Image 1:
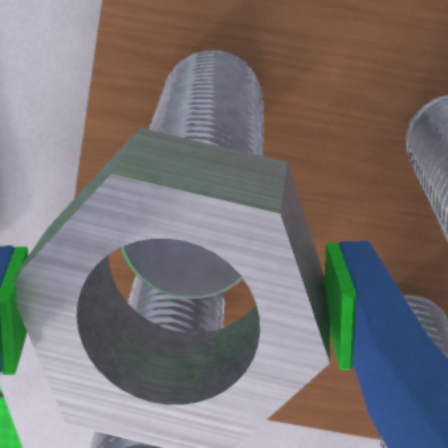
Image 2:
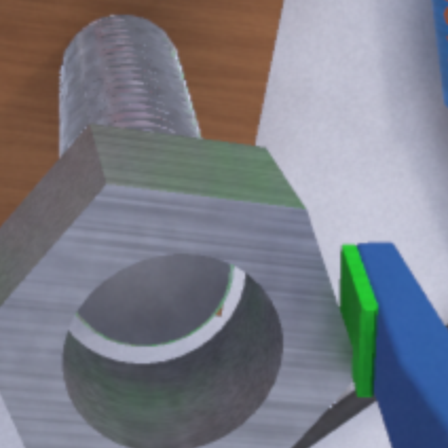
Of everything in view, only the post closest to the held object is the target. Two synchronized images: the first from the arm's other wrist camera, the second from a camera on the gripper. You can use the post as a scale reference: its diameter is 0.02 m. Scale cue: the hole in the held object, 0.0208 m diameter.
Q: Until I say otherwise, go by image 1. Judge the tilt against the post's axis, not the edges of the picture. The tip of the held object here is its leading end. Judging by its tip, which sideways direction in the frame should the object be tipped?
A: Left

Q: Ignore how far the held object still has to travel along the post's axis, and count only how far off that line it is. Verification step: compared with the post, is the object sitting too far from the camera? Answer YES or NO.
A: YES

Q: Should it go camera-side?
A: Yes.

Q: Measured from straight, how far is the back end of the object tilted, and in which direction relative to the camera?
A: 2°, away from the camera
